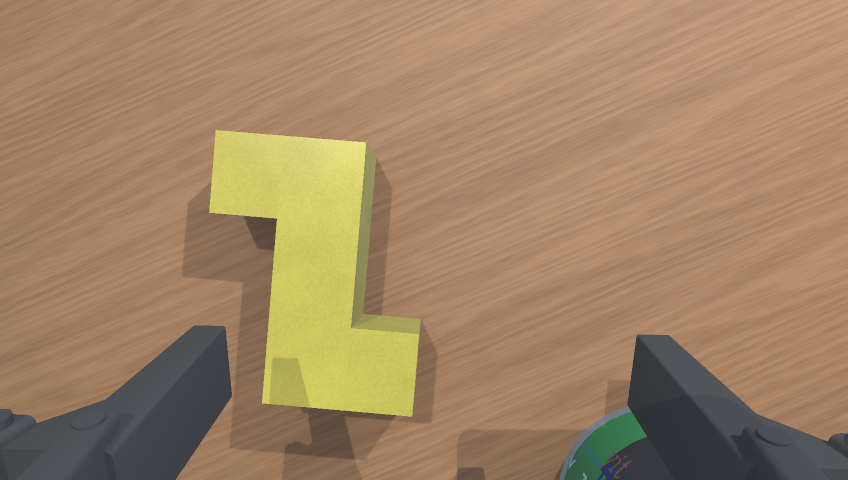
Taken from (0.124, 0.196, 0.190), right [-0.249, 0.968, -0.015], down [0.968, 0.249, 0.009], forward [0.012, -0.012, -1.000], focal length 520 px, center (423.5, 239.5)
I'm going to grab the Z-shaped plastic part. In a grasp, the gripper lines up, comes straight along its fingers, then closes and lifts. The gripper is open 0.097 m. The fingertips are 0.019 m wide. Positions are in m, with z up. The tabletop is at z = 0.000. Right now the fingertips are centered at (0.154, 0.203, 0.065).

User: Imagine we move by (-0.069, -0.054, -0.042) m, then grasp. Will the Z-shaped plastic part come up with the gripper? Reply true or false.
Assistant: false

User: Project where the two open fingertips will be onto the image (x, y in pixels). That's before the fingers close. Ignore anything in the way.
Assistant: (170, 81) and (471, 85)

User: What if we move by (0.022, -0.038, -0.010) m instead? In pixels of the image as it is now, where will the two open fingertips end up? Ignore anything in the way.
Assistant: (82, 396) and (451, 404)

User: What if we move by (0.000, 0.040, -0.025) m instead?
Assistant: (395, 376) and (734, 383)

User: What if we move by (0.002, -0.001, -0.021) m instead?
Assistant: (252, 349) and (597, 356)
